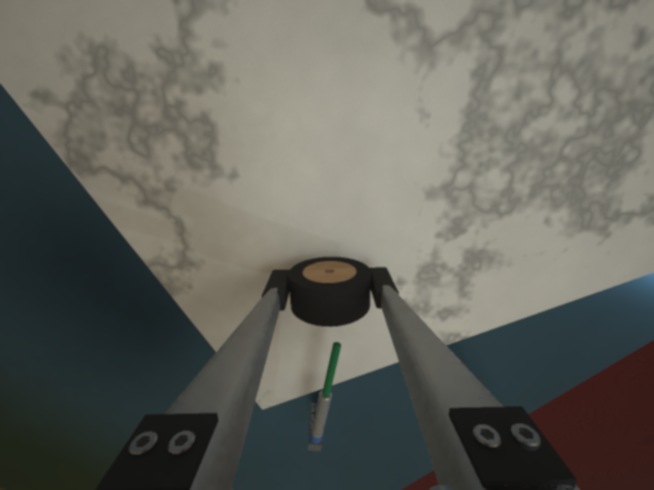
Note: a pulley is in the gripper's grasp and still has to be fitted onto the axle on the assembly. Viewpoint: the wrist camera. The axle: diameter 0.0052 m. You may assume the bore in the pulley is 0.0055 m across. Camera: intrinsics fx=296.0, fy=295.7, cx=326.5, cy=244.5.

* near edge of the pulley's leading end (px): [323, 327]
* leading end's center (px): [330, 304]
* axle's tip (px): [337, 343]
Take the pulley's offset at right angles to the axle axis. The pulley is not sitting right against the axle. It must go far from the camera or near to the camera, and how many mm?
Far from the camera, by 2.3 mm.
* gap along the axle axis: 27.1 mm
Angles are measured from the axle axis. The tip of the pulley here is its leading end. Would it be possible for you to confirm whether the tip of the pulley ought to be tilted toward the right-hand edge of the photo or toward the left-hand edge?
It ought to be tilted toward the left-hand edge.
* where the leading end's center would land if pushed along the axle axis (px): [322, 342]
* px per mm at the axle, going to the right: 1.7
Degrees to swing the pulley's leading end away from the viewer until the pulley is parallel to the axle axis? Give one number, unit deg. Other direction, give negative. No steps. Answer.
3
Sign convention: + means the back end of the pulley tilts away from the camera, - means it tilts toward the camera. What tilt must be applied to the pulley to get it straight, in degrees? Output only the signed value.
-3
